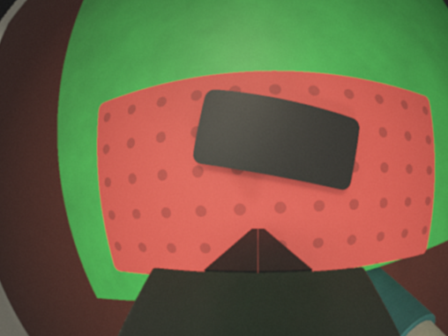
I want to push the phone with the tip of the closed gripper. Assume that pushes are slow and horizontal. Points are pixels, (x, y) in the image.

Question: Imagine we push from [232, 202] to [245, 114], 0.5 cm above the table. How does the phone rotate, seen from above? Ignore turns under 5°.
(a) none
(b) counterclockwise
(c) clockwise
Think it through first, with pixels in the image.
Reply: In the image, it goes mostly up.
The center of mass is at [279, 137].
The push's line passes left of the center of mass.
Pushing up, left of the center of mass, turns it clockwise.
Answer: c
